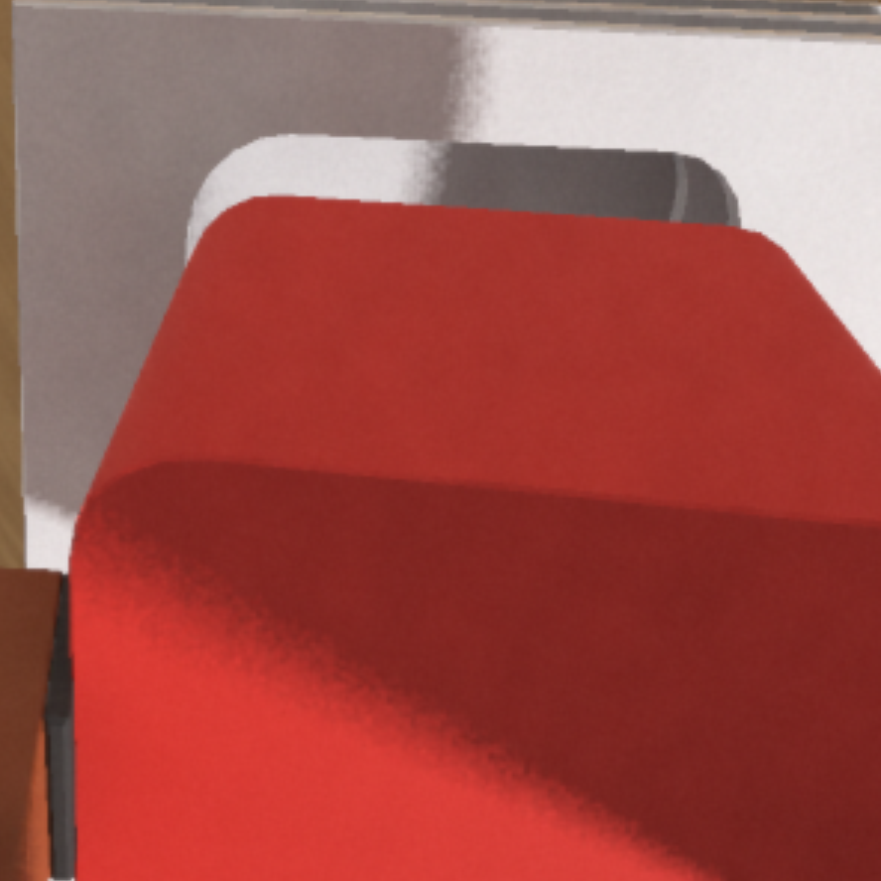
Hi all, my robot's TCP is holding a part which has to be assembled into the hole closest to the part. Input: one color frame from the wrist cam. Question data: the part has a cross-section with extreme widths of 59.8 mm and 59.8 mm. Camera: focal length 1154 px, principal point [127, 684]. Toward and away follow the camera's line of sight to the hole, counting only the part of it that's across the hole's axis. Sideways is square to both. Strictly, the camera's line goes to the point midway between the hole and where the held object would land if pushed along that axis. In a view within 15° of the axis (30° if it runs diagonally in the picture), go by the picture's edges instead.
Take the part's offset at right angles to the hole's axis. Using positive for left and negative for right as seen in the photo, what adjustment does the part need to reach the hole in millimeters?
-1.4 mm

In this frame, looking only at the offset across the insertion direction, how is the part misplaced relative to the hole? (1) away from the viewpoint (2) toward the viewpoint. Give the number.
2

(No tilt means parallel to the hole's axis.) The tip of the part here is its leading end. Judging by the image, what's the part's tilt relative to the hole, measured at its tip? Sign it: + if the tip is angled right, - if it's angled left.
8.2°
